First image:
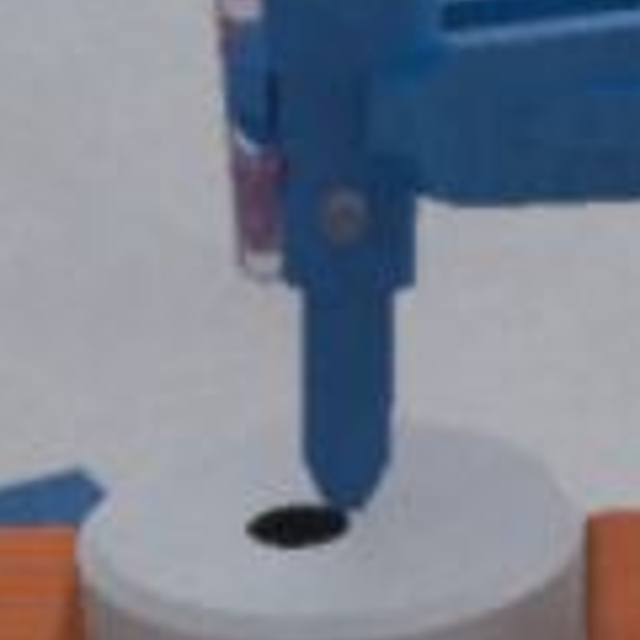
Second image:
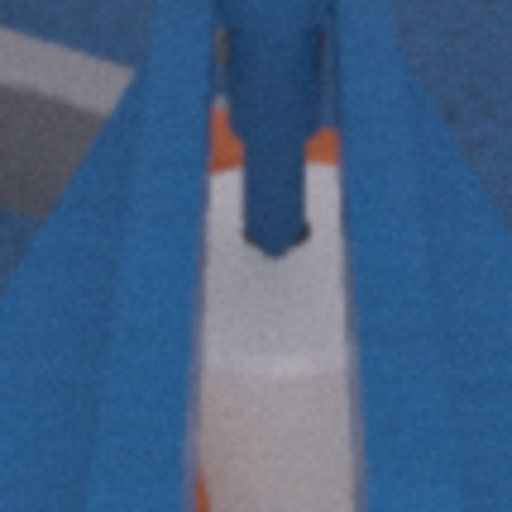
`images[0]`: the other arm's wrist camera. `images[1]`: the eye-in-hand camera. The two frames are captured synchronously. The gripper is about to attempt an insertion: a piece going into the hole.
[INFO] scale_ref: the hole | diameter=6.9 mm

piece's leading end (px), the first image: [346, 506]
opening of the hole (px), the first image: [298, 525]
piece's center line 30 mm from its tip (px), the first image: [350, 52]
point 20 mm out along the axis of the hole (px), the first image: [276, 234]
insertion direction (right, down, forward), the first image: [0.01, 0.90, 0.44]
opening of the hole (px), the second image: [277, 230]
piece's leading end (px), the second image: [274, 250]
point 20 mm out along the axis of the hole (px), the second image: [270, 52]
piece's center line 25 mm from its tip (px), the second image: [274, 37]
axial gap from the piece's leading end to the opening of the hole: 0 mm
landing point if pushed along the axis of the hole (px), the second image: [274, 253]
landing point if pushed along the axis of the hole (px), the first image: [346, 510]

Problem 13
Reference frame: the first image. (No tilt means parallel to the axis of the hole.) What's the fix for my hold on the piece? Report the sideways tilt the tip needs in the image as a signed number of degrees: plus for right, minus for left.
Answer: 4°

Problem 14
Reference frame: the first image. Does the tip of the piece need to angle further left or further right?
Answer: Further right

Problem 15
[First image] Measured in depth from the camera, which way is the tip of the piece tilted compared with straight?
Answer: Toward the camera

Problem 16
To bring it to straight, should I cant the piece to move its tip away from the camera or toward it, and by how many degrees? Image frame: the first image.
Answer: Tip away from the camera, 5°

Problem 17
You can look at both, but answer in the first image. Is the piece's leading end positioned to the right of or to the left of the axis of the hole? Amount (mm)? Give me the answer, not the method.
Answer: right, 3 mm

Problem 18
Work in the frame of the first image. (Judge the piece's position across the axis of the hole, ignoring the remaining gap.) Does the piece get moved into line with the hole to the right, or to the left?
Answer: left

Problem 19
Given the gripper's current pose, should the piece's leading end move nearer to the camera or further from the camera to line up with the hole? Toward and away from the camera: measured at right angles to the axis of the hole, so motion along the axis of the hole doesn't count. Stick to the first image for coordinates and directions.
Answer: nearer

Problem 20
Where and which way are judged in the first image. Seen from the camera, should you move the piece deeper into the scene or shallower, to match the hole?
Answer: Shallower
